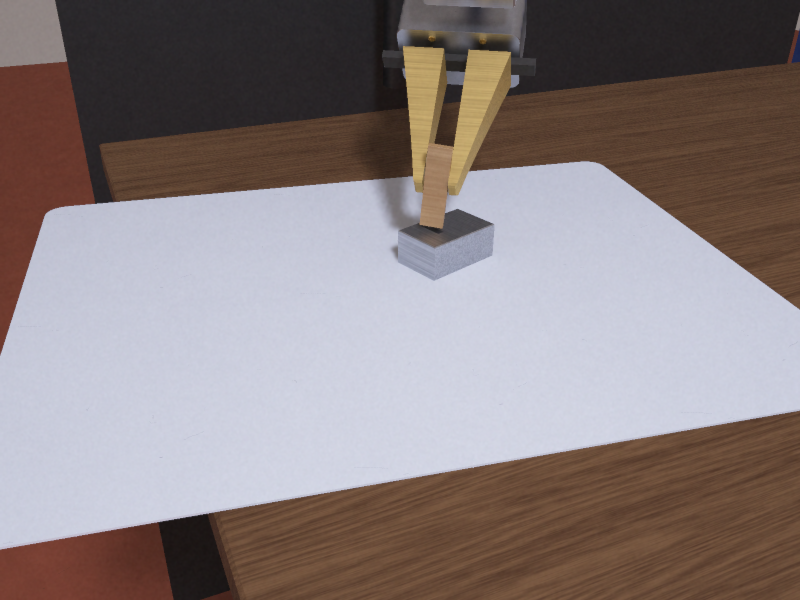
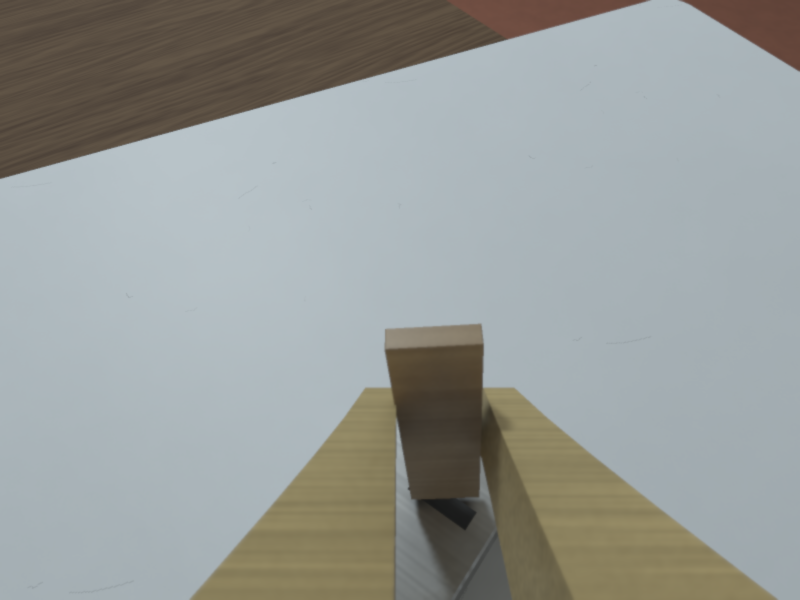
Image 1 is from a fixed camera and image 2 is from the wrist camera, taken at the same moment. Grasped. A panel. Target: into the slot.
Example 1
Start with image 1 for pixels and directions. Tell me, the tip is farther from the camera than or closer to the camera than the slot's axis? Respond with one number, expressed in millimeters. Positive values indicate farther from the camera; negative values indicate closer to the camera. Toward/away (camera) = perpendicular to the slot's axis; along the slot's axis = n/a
-1.3
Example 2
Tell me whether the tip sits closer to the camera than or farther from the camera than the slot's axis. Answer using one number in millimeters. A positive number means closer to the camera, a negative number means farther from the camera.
+1.3
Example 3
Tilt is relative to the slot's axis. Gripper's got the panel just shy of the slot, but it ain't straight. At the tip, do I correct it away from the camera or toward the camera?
Toward
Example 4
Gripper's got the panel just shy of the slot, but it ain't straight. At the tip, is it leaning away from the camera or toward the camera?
Away
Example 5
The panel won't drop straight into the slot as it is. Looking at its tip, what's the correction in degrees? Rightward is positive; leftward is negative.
+4°
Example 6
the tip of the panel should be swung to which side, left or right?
right
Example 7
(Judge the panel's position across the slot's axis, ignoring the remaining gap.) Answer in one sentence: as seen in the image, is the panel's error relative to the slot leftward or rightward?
Its error is leftward.
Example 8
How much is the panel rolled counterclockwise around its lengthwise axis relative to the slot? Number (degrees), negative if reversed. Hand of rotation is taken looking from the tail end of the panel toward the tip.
+36
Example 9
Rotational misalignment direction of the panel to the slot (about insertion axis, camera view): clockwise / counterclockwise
counterclockwise
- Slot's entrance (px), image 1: (432, 229)
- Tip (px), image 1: (431, 225)
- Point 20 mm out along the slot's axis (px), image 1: (433, 200)
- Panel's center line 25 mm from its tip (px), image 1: (435, 191)
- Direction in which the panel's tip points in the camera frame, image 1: [-0.08, 0.82, 0.57]
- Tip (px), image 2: (444, 489)
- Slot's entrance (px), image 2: (441, 500)
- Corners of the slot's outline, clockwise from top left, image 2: (419, 472), (477, 512), (465, 530), (407, 489)
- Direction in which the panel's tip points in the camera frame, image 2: [0.09, 0.66, 0.75]
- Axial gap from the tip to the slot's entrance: 3.2 mm
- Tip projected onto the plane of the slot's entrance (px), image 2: (443, 494)
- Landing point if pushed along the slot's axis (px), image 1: (431, 229)
